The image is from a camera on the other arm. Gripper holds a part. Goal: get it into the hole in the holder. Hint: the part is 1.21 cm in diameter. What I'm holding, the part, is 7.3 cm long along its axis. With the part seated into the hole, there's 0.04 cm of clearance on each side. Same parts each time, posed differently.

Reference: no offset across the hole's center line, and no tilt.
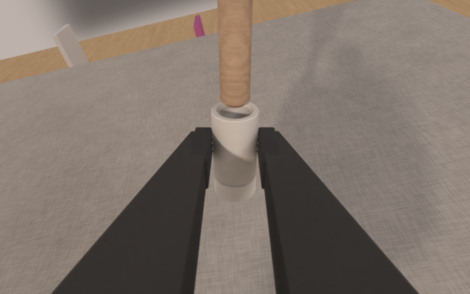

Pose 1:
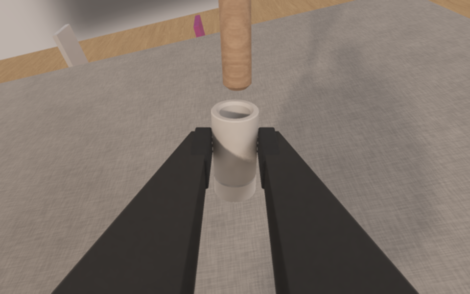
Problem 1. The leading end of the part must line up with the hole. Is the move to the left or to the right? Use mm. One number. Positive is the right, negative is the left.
-1.0
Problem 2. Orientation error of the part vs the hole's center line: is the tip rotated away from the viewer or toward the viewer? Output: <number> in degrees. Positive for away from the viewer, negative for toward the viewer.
-3.1
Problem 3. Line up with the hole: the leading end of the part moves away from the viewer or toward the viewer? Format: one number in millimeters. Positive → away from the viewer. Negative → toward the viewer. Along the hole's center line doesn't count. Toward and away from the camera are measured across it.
-8.7
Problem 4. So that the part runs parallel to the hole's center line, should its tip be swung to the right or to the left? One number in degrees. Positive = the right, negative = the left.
-2.0
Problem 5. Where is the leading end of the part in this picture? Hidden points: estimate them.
(237, 87)
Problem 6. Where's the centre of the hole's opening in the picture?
(234, 109)
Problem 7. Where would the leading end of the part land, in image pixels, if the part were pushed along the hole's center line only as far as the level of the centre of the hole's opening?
(237, 100)

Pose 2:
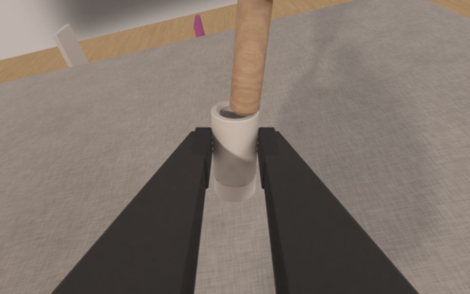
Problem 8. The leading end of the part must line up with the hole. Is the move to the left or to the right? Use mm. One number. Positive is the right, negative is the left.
-3.6
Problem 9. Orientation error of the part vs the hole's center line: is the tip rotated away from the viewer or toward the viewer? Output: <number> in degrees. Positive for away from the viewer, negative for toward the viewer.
-4.1
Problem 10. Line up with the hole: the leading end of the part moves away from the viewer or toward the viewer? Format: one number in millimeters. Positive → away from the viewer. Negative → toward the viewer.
2.9
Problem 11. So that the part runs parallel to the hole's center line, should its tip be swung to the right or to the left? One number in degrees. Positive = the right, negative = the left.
4.5
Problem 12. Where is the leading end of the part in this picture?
(243, 111)
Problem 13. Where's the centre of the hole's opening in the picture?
(234, 109)
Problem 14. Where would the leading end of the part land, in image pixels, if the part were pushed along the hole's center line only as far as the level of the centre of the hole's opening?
(243, 113)

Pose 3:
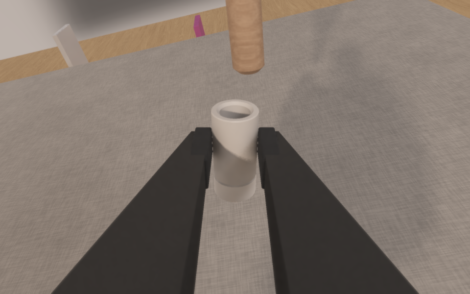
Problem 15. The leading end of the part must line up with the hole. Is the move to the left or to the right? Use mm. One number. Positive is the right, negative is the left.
-5.3
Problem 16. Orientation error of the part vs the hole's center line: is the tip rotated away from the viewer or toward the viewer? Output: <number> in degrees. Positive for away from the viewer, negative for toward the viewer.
0.2
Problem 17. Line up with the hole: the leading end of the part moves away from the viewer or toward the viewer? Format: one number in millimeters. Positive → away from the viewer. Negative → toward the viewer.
0.4
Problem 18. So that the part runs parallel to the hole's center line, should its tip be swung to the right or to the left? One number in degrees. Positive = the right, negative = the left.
-5.8
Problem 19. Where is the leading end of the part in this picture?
(248, 70)
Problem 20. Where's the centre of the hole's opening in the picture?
(234, 109)
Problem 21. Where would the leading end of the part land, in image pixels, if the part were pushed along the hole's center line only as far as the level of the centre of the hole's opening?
(247, 110)

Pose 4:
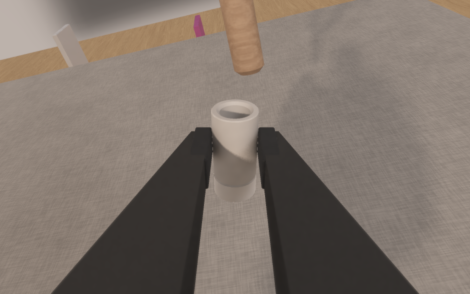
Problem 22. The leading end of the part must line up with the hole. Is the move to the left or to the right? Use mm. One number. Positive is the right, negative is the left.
-5.9
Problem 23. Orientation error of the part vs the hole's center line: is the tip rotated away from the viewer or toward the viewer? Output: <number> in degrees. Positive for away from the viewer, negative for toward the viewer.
-7.2
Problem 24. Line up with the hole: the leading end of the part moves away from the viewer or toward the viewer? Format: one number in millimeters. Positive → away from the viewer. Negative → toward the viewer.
-4.5
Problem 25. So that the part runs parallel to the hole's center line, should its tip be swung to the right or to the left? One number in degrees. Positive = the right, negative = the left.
-12.2
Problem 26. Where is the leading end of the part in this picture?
(250, 72)
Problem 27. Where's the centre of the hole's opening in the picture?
(234, 109)
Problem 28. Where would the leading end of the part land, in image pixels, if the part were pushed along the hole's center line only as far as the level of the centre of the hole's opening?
(249, 104)
